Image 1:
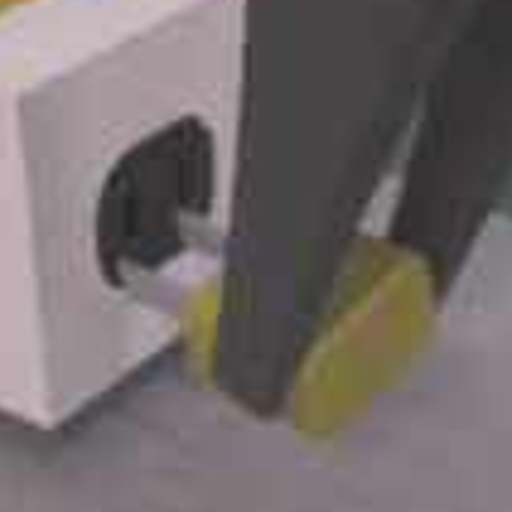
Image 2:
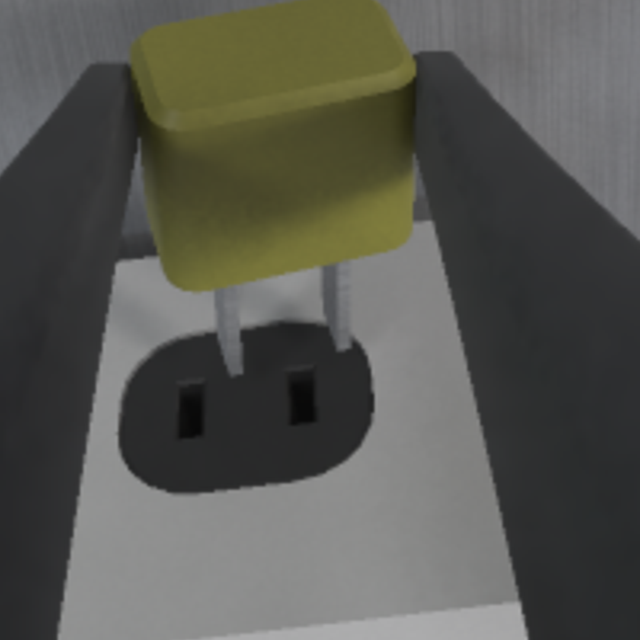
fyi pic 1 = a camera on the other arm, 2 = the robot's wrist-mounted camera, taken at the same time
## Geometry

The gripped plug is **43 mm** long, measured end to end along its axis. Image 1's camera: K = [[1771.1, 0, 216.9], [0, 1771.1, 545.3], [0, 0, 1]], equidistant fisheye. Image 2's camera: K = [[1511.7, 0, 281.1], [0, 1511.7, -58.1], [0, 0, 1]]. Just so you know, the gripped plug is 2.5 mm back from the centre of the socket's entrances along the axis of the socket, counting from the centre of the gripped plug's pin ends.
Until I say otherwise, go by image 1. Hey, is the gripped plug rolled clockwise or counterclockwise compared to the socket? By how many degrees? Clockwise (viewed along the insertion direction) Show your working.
Across its tip, its midline runs from (120, 280) to (185, 225)
Matched to the socket, that would run from (118, 271) to (186, 234)
So it's rolled about 13° counterclockwise
Final answer: 13° counterclockwise
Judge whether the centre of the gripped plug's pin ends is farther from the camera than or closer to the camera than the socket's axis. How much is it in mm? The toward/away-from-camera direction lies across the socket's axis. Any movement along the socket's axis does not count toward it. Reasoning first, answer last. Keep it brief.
Image 1: tip at (153, 252), socket at (158, 202)
Image 2: tip at (283, 343), socket at (245, 401)
Let g be the gap along the axis, d the offset away from image 1's camera, and s the offset downward in image 1
s ≈ 7.3 mm
In image 1 it looks 1.6 mm out along the axis: 0.83 g + 0.56 d - 0.01 s = 1.6
In image 2 it looks 5.8 mm across the axis (right is positive): -0.69 d + 0.72 s = 5.8
Solving: g = 2.5 mm, d = -0.8 mm
Final answer: 0.8 mm closer
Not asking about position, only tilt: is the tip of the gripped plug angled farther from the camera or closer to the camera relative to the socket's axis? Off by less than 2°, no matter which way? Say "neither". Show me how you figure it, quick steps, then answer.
If it were straight, the gripped plug would be seen about 56° from end-on
It's seen about 50° from end-on
Its rear end leans 56 - 50 = 6° closer to the camera, so its tip points farther from the camera
Final answer: farther
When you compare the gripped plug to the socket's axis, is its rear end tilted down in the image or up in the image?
down
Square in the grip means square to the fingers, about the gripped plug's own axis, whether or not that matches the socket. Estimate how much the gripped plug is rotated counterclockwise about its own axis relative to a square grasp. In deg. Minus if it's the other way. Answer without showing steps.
14
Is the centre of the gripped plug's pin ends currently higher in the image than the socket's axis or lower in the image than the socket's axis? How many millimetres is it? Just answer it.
7.3 mm lower
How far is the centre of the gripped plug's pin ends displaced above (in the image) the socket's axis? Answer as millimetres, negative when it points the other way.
-7.3
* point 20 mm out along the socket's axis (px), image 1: (268, 238)
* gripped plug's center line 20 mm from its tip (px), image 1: (252, 295)
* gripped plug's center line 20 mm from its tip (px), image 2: (278, 216)
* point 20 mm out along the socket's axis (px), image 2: (214, 274)
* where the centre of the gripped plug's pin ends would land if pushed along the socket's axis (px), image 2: (286, 358)
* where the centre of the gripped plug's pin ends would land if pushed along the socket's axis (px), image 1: (140, 247)
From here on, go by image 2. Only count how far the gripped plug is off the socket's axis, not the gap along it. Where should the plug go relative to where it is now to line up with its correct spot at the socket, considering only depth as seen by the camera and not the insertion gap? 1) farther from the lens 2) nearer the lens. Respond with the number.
2
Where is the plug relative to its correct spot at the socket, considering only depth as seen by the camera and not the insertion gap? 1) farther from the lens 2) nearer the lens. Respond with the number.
1
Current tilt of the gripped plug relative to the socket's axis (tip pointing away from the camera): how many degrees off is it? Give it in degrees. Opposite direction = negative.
2
